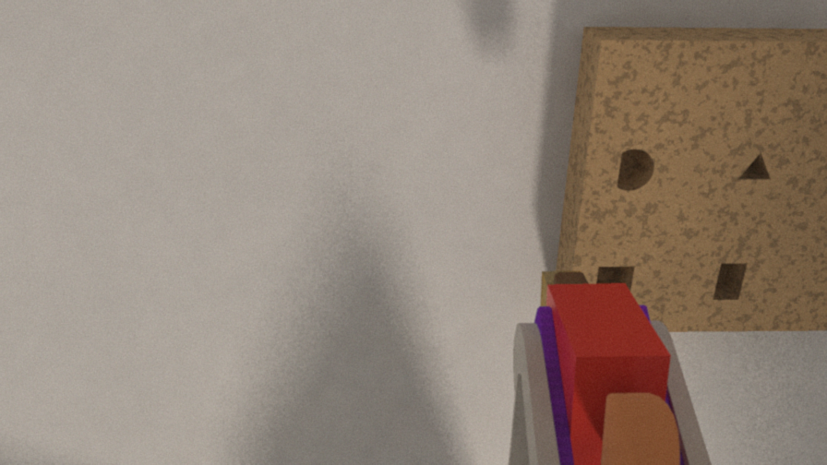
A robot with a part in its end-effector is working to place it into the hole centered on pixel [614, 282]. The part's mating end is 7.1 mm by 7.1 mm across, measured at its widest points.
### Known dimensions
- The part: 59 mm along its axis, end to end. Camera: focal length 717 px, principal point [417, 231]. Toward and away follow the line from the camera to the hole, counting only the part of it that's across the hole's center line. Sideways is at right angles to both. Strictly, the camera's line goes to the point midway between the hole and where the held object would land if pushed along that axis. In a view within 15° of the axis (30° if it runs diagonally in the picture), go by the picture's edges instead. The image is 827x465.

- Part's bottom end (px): [559, 287]
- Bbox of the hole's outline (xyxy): [594, 266, 634, 297]
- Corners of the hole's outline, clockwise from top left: [598, 266], [634, 266], [629, 297], [594, 297]
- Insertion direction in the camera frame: [-0.04, -0.44, 0.90]
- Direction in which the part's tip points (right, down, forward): [0.00, -0.36, 0.93]
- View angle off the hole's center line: 35°
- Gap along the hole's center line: 10 mm
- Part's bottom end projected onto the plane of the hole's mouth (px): [548, 261]
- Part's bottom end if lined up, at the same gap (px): [629, 309]
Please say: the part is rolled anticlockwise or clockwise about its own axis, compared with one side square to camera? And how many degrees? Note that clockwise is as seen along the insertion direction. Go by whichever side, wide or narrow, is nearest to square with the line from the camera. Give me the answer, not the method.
24° clockwise
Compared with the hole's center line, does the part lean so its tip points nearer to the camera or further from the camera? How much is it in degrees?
5° further
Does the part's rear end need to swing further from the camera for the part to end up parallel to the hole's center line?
Yes
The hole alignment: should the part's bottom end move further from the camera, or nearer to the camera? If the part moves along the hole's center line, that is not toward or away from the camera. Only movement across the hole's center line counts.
Further
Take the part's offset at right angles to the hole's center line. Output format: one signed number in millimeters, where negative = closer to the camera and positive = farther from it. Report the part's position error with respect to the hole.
-11
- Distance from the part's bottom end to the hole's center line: 15 mm
